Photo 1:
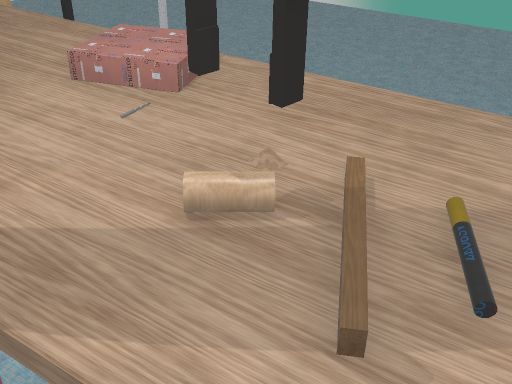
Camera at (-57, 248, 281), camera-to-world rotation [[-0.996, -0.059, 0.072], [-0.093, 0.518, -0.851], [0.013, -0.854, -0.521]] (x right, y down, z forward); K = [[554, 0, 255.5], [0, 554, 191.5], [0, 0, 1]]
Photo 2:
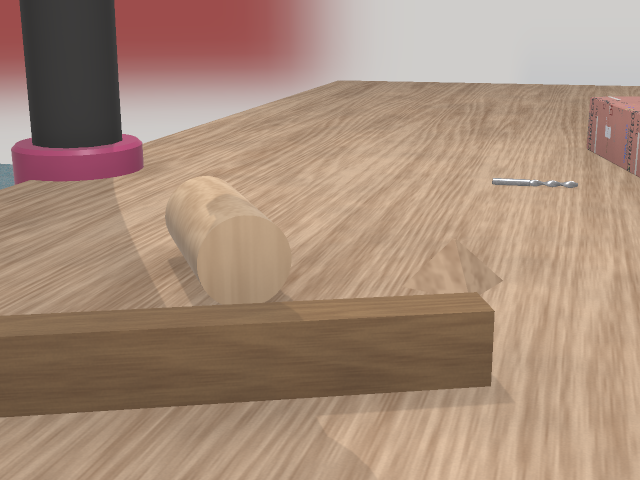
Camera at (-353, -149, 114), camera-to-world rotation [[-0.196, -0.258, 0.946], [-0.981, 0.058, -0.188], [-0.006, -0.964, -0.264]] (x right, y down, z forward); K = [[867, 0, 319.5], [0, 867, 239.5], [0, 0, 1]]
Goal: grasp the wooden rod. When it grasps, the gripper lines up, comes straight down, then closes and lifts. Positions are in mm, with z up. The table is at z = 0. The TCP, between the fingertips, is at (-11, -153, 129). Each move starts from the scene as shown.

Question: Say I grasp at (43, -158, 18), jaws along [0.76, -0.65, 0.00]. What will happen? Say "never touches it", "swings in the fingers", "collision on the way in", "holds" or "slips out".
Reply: slips out

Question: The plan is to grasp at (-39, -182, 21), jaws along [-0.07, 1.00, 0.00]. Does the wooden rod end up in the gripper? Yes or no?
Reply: Yes

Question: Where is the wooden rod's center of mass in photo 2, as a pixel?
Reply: (222, 236)

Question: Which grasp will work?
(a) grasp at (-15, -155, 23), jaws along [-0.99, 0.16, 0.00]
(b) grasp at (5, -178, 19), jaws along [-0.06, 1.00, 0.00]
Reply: (b)

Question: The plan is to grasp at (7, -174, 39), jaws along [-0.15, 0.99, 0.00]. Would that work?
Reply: No

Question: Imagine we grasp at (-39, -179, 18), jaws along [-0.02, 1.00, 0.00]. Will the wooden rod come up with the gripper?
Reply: Yes

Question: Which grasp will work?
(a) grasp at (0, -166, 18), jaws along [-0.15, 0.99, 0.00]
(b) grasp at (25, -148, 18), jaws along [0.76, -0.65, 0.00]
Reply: (a)

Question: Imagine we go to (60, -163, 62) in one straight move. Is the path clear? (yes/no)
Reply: yes

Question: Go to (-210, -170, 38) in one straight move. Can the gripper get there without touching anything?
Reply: Yes.

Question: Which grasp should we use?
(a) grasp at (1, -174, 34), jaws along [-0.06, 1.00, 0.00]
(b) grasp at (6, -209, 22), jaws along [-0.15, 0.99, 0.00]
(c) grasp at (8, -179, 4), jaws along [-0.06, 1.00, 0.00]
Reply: (c)

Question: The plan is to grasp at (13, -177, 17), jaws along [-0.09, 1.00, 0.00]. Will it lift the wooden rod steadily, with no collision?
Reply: Yes.

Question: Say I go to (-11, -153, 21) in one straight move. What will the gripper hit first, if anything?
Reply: The wooden rod
